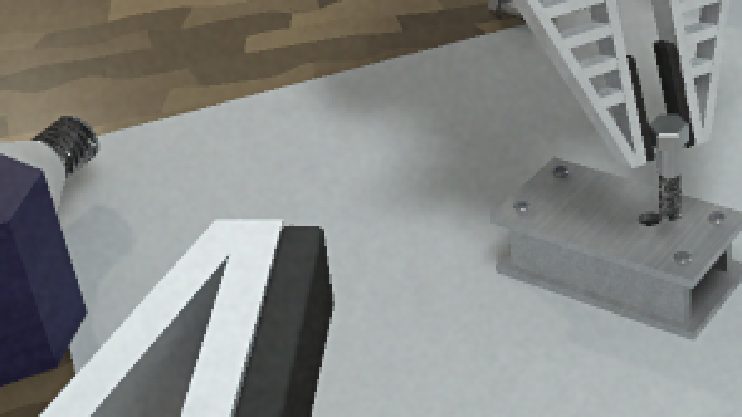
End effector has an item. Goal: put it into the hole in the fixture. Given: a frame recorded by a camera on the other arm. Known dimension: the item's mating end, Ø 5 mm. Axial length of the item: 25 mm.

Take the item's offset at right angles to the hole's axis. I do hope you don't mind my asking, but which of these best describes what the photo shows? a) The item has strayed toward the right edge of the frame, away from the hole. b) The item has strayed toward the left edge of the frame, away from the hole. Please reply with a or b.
a
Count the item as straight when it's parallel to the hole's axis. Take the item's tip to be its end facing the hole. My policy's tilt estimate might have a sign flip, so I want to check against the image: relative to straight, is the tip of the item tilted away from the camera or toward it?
The tip is tilted away from the camera.
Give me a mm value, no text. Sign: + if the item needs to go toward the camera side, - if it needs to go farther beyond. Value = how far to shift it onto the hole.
-7.8
